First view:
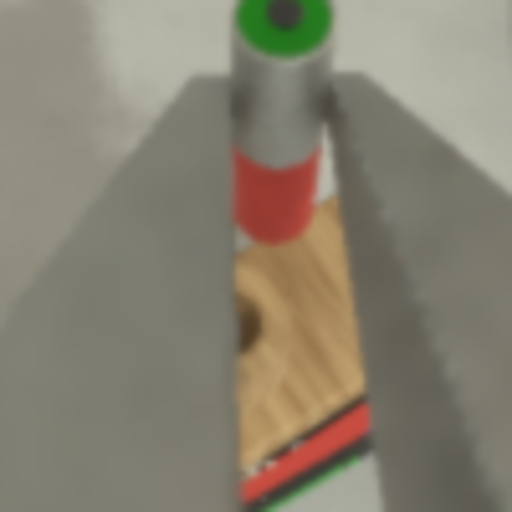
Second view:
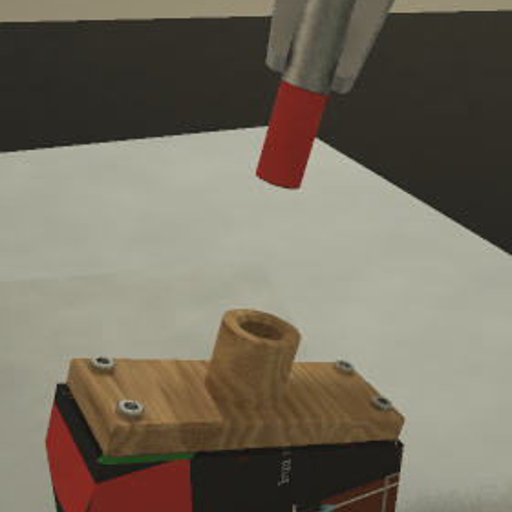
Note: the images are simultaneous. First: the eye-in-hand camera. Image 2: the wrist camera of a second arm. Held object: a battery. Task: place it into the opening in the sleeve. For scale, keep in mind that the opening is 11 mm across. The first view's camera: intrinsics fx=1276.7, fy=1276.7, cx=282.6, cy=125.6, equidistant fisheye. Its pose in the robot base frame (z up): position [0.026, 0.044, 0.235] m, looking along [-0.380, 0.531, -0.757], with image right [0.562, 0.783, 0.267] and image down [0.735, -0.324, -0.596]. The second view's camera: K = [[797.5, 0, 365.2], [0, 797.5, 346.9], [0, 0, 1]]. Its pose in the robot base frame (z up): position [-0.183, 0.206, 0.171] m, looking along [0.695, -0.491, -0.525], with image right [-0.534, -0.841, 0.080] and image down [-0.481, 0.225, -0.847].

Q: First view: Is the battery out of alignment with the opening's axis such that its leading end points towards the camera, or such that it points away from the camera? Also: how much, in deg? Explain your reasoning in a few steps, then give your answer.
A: If it were straight, the battery would be seen about 25° from end-on
It's seen about 25° from end-on
Its tail end leans 25 - 25 = 0°
Answer: 0°
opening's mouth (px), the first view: (225, 321)
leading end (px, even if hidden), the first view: (272, 208)
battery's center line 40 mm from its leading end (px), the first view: (283, 38)
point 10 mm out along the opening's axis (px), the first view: (224, 297)
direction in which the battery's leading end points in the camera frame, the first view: [-0.03, 0.48, 0.88]
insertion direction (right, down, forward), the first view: [-0.03, 0.48, 0.88]
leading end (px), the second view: (277, 181)
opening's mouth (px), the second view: (262, 327)
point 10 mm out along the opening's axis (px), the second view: (273, 290)
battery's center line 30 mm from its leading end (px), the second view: (316, 48)
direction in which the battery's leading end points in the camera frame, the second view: [-0.32, 0.88, 0.36]
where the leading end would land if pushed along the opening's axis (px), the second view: (236, 322)
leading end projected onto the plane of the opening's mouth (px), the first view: (266, 307)
